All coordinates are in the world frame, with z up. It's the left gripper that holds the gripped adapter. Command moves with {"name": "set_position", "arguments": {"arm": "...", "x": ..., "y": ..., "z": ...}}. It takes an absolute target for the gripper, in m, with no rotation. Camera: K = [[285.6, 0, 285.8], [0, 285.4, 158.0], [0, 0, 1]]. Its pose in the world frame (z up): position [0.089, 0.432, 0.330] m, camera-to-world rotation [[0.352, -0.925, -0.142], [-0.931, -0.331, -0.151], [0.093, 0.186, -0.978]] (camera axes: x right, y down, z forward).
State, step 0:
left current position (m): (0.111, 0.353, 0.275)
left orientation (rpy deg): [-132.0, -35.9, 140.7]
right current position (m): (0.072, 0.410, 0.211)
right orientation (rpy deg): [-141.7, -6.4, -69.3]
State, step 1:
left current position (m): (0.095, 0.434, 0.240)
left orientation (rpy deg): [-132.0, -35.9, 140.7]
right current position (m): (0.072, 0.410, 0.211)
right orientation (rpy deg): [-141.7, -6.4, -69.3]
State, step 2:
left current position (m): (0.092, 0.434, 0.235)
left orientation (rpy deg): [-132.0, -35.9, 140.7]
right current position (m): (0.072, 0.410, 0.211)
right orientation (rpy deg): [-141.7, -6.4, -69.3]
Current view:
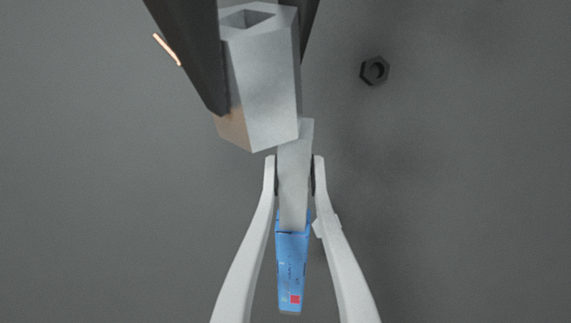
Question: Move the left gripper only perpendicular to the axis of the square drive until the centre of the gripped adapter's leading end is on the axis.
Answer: {"name": "set_position", "arguments": {"arm": "left", "x": 0.096, "y": 0.423, "z": 0.236}}
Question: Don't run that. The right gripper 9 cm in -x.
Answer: {"name": "set_position", "arguments": {"arm": "right", "x": -0.018, "y": 0.410, "z": 0.211}}
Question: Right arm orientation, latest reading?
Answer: [-141.7, -6.4, -69.3]
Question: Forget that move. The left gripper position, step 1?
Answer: (0.095, 0.434, 0.240)
